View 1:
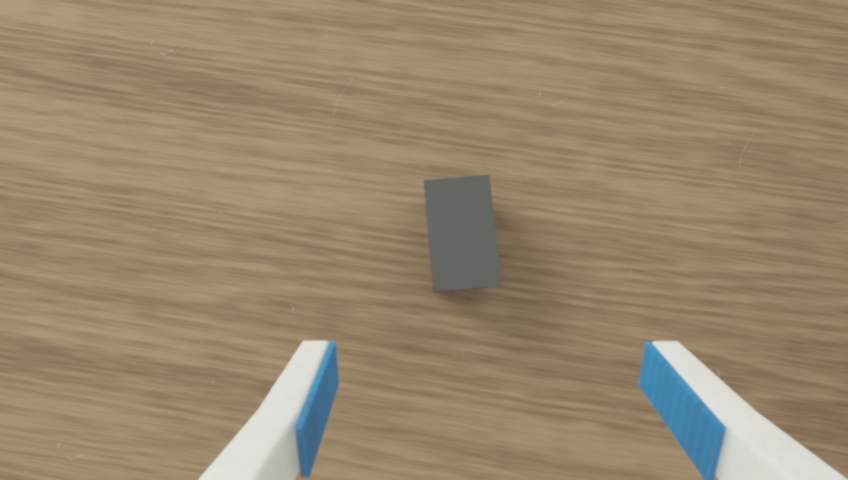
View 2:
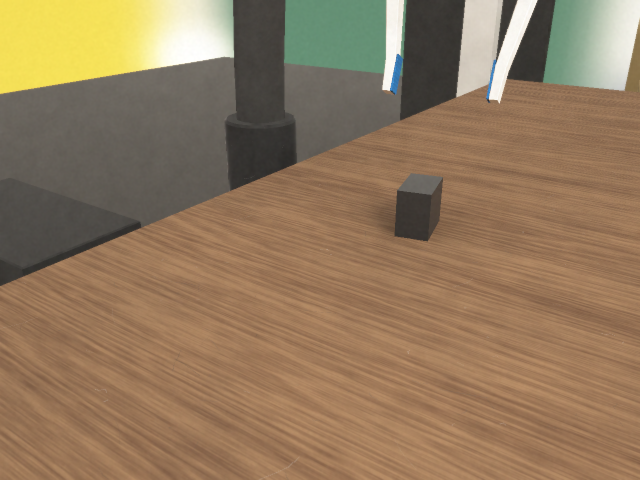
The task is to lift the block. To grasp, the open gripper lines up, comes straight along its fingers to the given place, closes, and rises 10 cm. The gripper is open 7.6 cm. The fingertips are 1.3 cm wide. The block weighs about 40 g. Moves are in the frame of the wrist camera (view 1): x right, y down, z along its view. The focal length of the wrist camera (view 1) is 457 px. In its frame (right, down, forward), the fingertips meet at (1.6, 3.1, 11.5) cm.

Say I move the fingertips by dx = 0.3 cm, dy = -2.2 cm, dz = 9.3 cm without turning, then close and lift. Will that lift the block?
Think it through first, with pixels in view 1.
Open fingertips: (383, 260) and (551, 259)
Their height above the table: 0.8 cm
Way in: clear.
The fingers overlap it by 3.4 cm from their tips.
Width at the pads: 2.8 cm
Once gripped, the pads press on it head-on.
Weight: about 40 g
Center of mass: (459, 238)
The pads can hold that.
Answer: Yes
